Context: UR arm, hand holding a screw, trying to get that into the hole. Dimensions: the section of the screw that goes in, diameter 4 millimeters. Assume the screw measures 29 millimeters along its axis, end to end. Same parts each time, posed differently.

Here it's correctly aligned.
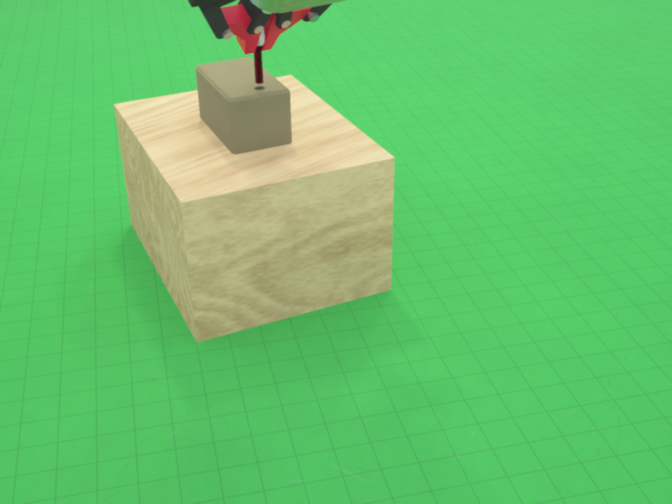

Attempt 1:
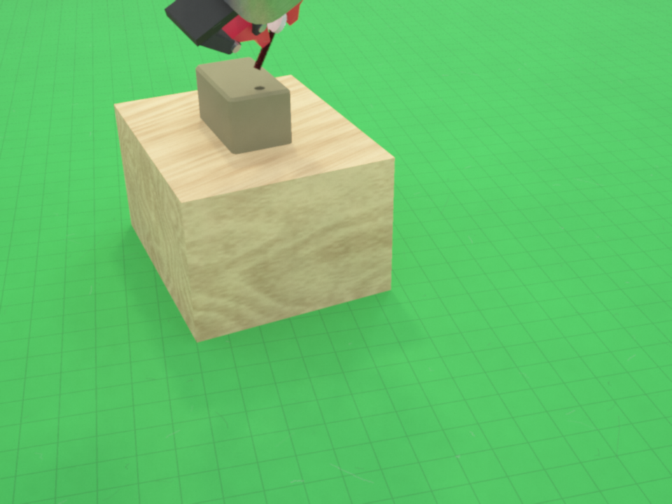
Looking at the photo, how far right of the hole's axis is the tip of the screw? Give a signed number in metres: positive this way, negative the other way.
-0.0009
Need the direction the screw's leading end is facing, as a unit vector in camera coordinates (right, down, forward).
[-0.41, 0.88, 0.24]

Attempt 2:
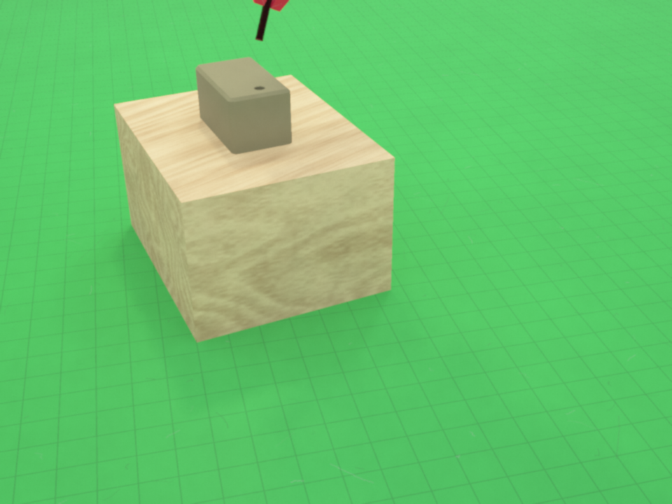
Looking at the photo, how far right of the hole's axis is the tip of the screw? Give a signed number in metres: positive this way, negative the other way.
0.0009
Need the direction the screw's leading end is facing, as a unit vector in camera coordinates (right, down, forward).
[-0.23, 0.97, 0.10]

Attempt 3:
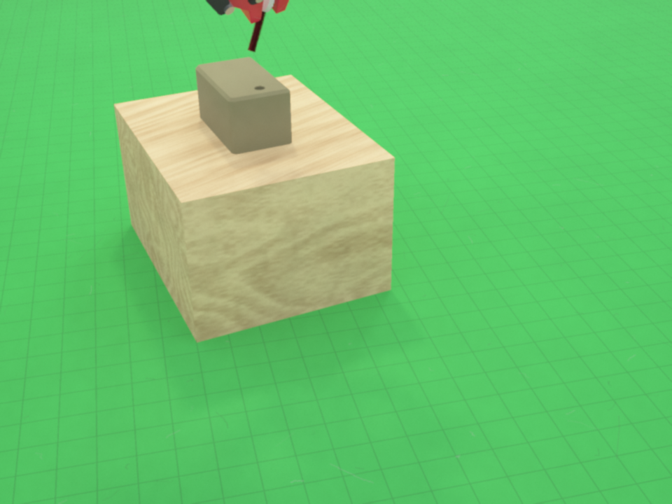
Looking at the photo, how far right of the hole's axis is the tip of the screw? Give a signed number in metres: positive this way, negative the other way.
-0.0028
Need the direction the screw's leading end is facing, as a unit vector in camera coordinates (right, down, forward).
[-0.30, 0.91, 0.30]

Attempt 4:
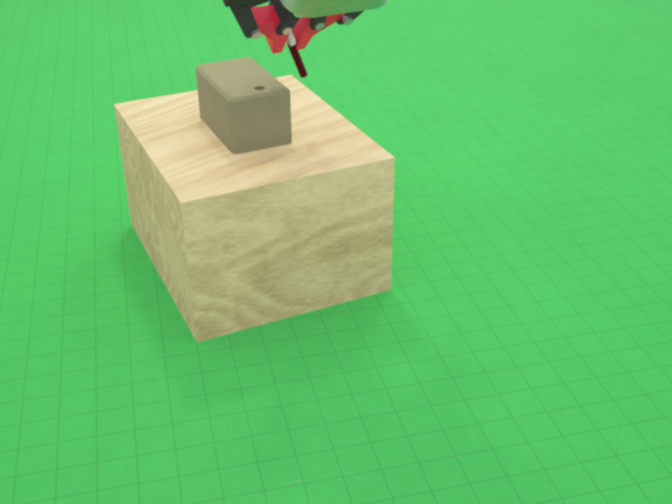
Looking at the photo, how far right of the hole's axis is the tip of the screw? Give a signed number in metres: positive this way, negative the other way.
0.0213
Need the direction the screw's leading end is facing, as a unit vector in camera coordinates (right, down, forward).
[0.31, 0.70, 0.64]
